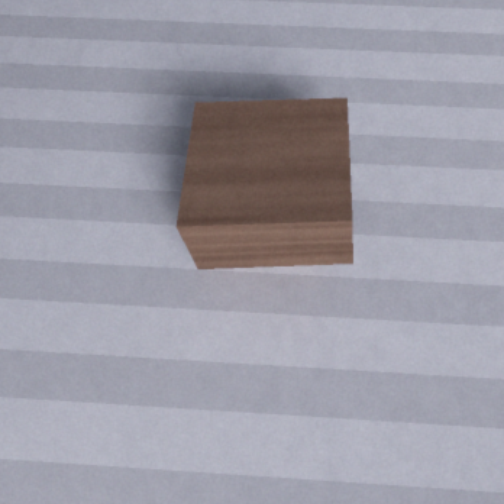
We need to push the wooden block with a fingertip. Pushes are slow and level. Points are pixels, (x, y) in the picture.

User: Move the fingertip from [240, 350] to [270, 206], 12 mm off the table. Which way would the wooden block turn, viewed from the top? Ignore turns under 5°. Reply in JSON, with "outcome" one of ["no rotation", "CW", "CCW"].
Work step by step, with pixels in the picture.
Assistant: In the picture, it goes mostly up.
The center of mass is at [273, 182].
The push's line passes through the center of mass.
Pushing up, through the center of mass, slides it with almost no turn.
Answer: {"outcome": "no rotation"}
